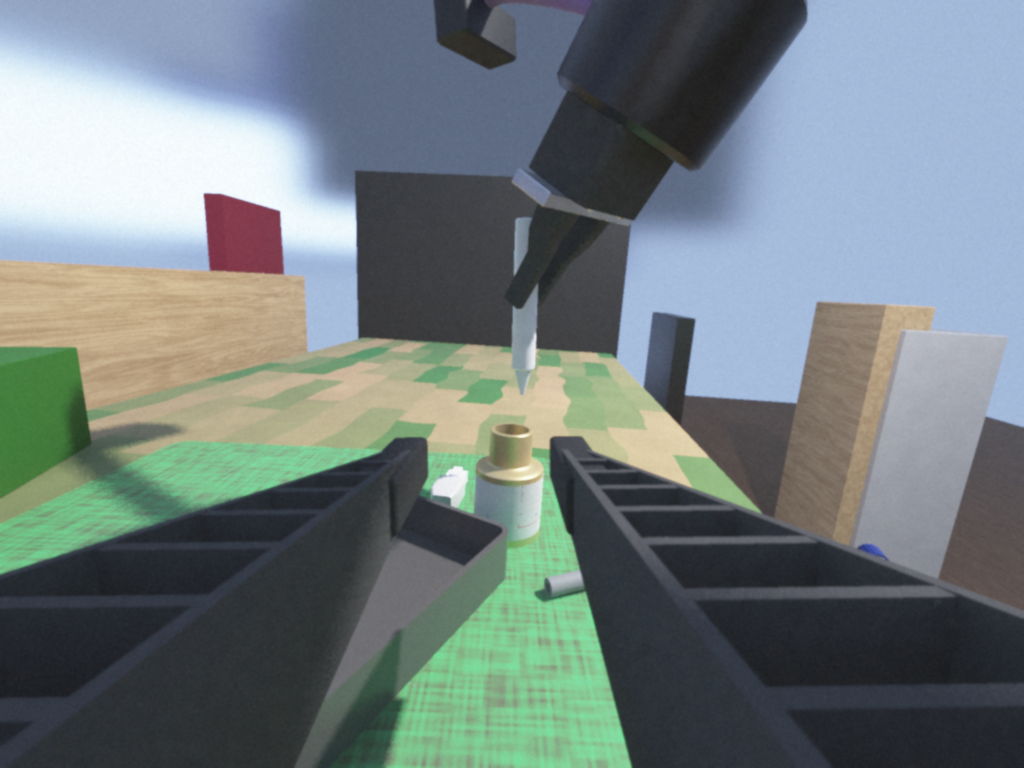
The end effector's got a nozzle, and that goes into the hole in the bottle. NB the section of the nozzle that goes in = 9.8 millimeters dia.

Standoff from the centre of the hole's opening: 8.3 mm
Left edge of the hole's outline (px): [494, 428]

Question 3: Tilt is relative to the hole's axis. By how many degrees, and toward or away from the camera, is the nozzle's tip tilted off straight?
3 degrees, away from the camera.

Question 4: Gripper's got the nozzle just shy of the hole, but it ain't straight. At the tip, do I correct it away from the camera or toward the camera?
Toward
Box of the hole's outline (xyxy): [494, 423, 529, 435]
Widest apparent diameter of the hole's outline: 35 px
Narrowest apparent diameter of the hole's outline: 11 px
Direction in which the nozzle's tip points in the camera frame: [-0.03, 0.97, 0.26]

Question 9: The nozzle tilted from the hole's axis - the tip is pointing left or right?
Right

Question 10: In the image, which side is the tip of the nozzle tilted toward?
Right
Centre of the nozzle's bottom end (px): [522, 394]
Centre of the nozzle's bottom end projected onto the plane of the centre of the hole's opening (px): [521, 408]
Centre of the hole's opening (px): [511, 429]

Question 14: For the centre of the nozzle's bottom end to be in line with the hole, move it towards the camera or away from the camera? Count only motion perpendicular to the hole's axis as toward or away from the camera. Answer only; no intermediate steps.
Towards

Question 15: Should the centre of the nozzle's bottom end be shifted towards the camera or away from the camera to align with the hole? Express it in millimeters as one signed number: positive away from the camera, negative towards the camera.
-38.7
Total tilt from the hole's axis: 3°
